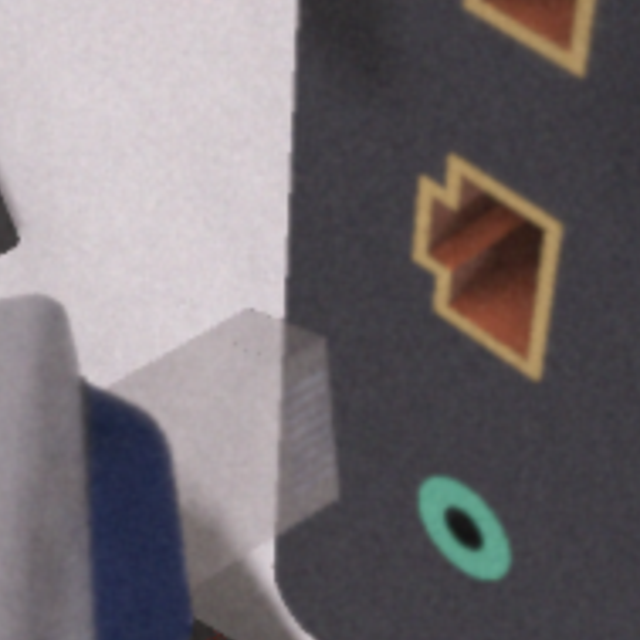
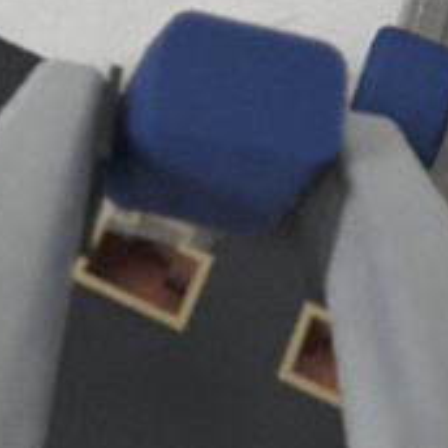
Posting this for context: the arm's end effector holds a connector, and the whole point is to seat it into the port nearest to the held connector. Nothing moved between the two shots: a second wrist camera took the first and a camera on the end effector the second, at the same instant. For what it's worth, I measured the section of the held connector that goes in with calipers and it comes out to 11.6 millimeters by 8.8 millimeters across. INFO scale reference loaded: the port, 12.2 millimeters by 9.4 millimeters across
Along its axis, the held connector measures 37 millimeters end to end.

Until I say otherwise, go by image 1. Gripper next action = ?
Tilt the connector's rear end 4° down in the image and 6° away from the camera, pivoting on its tip. Roll it 16° clockwise, as seen from its rear end. Move the connector 0.8 mm towards the camera. Then push it straight in.
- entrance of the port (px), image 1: [495, 268]
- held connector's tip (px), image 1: [296, 400]
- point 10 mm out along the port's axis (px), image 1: [387, 344]
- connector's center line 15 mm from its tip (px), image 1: [121, 504]
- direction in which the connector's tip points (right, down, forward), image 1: [0.78, -0.42, 0.47]
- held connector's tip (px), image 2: [157, 209]
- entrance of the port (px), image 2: [142, 266]
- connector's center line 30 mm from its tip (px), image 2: [232, 112]
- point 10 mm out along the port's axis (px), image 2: [151, 239]
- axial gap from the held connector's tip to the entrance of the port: 17.3 mm
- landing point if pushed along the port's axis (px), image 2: [141, 258]
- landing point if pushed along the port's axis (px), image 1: [485, 267]
